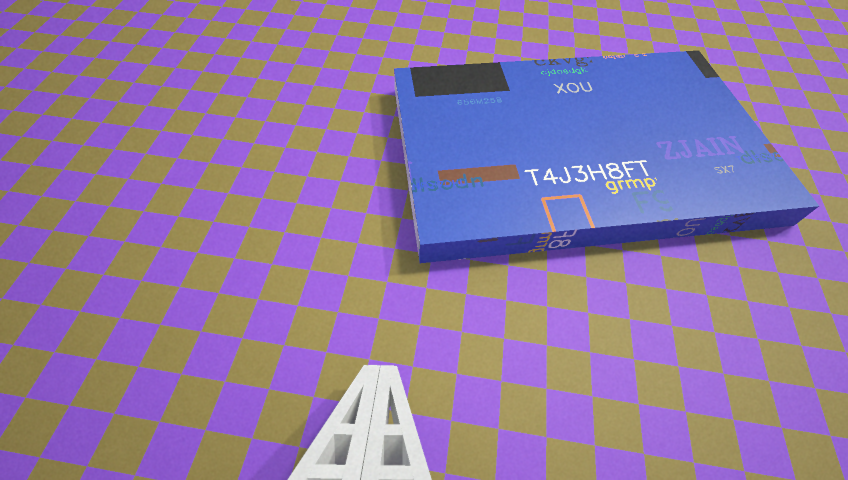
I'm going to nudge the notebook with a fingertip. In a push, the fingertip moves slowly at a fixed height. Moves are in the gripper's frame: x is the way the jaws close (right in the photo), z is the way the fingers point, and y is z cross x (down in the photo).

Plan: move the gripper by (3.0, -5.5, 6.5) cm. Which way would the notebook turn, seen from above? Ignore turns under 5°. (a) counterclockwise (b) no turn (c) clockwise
c
